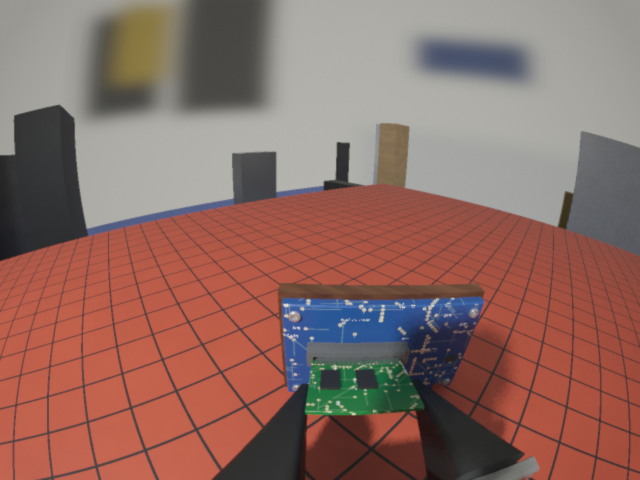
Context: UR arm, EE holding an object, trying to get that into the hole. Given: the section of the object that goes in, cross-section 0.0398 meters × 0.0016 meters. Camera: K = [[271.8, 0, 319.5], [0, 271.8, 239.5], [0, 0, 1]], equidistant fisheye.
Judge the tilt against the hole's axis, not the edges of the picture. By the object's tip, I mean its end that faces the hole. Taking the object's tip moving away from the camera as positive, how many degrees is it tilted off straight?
18.4°
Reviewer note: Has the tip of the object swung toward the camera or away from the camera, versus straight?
The tip has swung 18.4° away from the camera.
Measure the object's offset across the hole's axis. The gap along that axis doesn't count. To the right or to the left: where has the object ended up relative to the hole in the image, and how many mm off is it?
To the left, 1.2 mm
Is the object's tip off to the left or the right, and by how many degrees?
The left, 1.7°
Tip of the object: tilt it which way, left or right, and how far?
1.7° to the right
